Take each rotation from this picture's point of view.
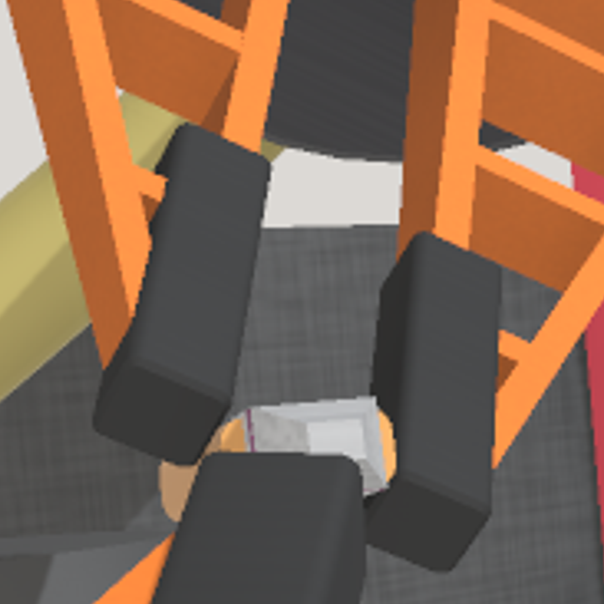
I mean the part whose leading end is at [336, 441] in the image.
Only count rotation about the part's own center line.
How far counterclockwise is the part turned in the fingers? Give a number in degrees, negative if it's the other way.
28
